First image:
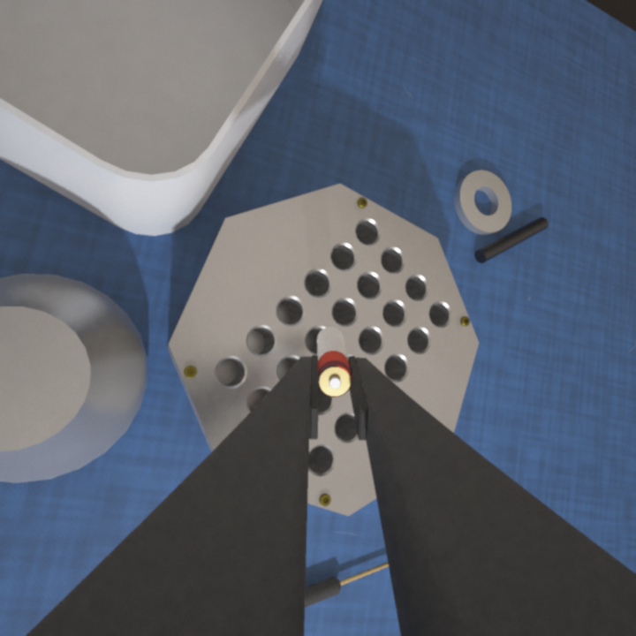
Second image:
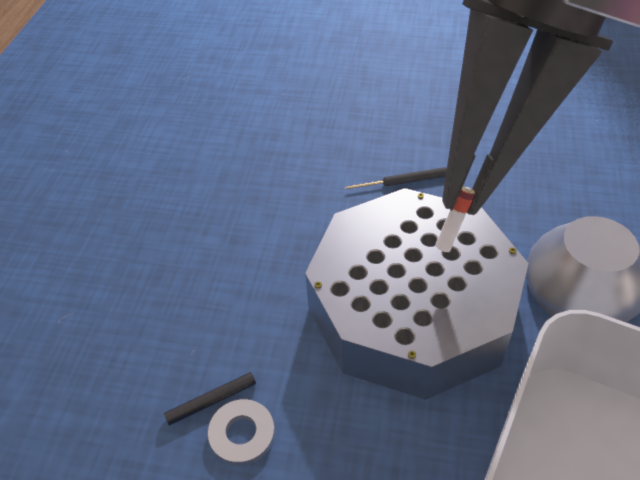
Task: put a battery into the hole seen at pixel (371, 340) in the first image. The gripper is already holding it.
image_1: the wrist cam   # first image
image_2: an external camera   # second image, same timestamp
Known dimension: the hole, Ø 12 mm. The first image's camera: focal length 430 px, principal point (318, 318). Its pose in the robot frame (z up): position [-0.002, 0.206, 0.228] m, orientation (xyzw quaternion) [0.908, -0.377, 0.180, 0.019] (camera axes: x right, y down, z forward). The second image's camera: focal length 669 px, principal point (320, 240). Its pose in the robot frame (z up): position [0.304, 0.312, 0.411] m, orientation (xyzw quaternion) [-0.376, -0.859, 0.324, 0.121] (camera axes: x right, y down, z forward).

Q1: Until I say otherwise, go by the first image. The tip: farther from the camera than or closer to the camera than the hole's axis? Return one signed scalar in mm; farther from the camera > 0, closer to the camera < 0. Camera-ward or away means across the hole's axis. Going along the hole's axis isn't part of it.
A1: -29.5
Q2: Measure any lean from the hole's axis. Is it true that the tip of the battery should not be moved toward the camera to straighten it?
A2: No
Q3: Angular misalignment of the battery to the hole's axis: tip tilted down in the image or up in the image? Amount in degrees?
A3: Up, 18 degrees
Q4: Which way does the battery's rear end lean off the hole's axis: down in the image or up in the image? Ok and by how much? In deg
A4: Down, 18 degrees
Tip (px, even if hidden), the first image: (330, 338)
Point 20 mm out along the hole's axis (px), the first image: (392, 338)
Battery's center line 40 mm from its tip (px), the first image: (334, 376)
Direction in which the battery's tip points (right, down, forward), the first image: [0.00, -0.25, 0.97]
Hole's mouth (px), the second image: (396, 270)
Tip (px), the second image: (442, 248)
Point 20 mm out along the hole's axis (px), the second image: (397, 252)
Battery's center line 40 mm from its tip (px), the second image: (465, 195)
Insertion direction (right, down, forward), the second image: [0.04, 0.65, 0.76]
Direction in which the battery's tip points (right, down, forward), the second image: [-0.28, 0.85, 0.45]
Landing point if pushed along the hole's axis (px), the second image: (439, 268)
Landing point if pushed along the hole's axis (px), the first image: (312, 341)
